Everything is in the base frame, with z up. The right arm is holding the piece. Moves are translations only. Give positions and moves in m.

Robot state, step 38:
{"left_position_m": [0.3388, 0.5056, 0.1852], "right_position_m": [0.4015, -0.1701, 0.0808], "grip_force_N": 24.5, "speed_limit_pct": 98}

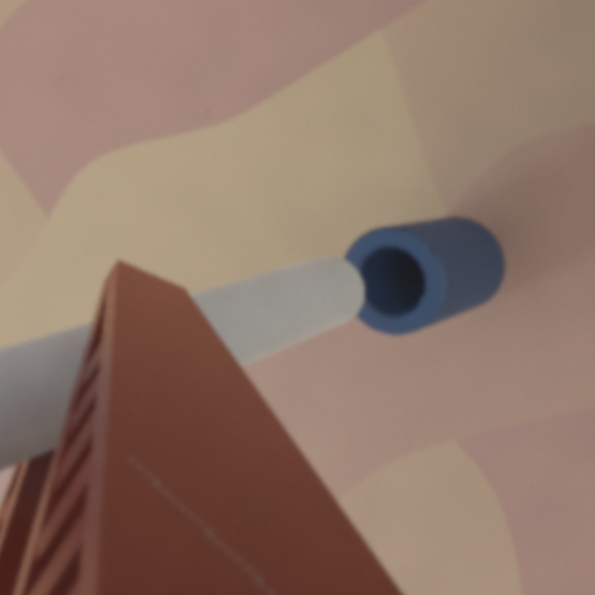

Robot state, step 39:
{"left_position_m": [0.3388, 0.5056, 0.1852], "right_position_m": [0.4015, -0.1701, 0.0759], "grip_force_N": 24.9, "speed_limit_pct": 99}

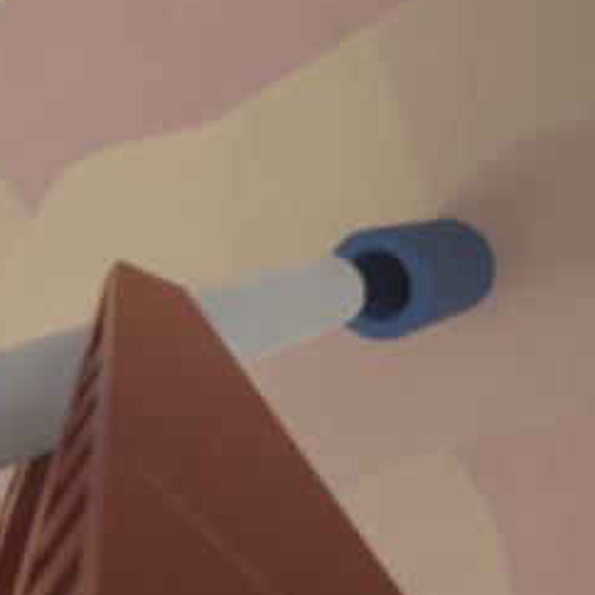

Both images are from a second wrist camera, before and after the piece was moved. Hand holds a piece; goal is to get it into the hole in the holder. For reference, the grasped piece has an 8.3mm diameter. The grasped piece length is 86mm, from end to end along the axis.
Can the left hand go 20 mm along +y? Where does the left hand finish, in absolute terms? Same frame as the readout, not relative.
[0.3388, 0.5256, 0.1852]
